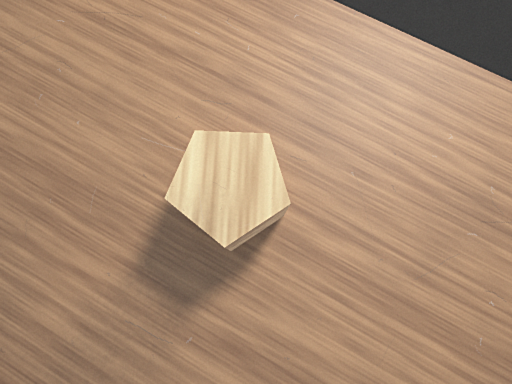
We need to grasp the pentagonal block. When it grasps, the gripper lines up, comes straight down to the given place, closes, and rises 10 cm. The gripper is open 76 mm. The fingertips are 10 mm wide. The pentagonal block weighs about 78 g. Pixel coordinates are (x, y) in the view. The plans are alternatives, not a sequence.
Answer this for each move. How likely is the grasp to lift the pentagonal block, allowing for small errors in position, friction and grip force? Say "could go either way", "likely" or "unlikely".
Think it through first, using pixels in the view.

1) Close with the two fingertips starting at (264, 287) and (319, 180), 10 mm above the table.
Way in: clear.
Between the pads: nothing. They close 5 mm to the side of it.
Answer: unlikely

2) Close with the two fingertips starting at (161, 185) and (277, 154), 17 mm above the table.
Way in: clear.
The fingers overlap it by 26 mm from their tips.
Width at the pads: 51 mm
Once gripped, the pads press on it about 20° from head-on.
Weight: about 78 g
Center of mass: (231, 190), 17 mm horizontally from the middle of where it's gripped
The pads can hold that.
Answer: likely

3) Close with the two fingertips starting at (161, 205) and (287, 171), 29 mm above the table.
Way in: clear.
The fingers overlap it by 14 mm from their tips.
Width at the pads: 63 mm
Once gripped, the pads press on it about 5° from head-on.
Weight: about 78 g
Center of mass: (231, 190), 4 mm horizontally from the middle of where it's gripped
The pads can hold that.
Answer: likely

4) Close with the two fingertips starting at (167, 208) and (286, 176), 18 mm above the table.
Way in: clear.
The fingers overlap it by 26 mm from their tips.
Width at the pads: 63 mm
Once gripped, the pads press on it about 5° from head-on.
Weight: about 78 g
Center of mass: (231, 190), 4 mm horizontally from the middle of where it's gripped
The pads can hold that.
Answer: likely

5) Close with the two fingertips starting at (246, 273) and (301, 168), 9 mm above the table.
Way in: clear.
The fingers overlap it by 35 mm from their tips.
They meet a corner or a slope.
That's too steep for friction to hold.
Answer: unlikely

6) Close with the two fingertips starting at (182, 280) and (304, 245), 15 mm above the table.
Way in: clear.
Between the pads: nothing. They close 5 mm to the side of it.
Answer: unlikely

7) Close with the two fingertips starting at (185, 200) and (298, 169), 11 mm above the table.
Way in: a finger hits the pentagonal block at (170, 185).
Answer: unlikely

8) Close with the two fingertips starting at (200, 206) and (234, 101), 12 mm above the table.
Way in: a finger hits the pentagonal block at (185, 196).
Answer: unlikely
